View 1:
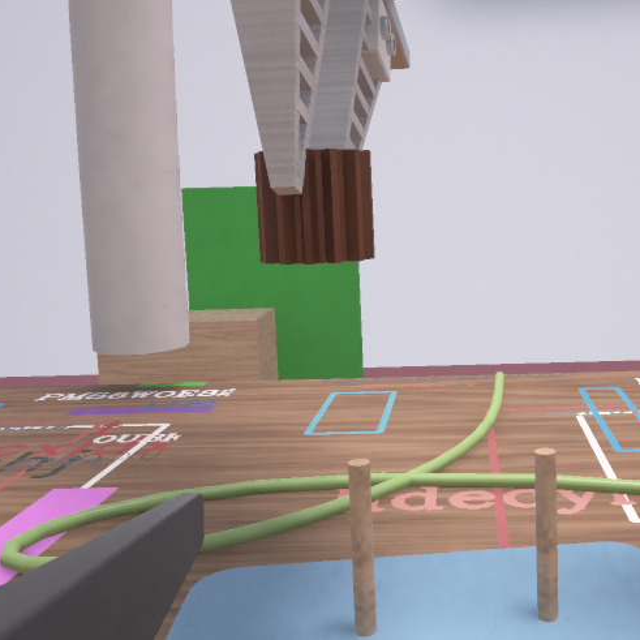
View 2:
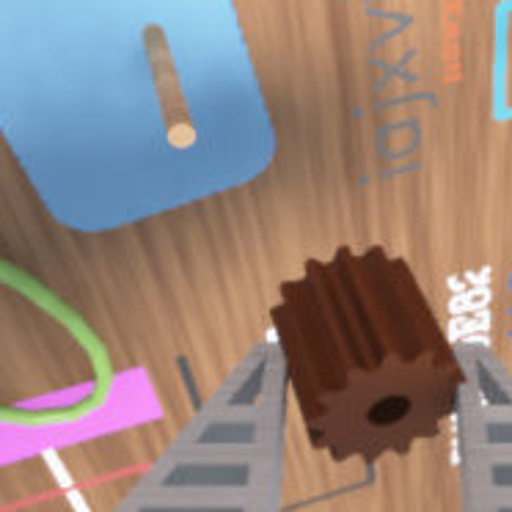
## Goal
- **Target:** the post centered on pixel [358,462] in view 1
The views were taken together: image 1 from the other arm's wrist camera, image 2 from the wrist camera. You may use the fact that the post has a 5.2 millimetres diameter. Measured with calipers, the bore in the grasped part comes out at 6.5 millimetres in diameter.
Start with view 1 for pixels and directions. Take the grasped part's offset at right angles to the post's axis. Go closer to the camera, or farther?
Farther.
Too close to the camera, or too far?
Too close.
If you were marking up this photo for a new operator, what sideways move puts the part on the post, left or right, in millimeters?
Right, 6.8 mm
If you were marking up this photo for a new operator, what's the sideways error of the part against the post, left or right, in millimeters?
Left, 6.8 mm
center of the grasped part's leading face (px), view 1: (318, 259)
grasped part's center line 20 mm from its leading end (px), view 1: (313, 162)
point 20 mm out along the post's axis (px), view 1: (355, 378)
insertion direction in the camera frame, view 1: [0.03, 0.99, 0.11]
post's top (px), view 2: (181, 135)
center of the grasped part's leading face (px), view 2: (343, 302)
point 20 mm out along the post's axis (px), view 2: (199, 198)
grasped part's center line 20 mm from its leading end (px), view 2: (384, 399)
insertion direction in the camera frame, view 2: [-0.31, -0.64, 0.71]
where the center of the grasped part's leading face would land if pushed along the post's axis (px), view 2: (272, 131)
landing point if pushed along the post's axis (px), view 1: (329, 489)
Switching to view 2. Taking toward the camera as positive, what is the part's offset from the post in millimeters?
-5.6 mm
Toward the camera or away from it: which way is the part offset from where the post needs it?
Away
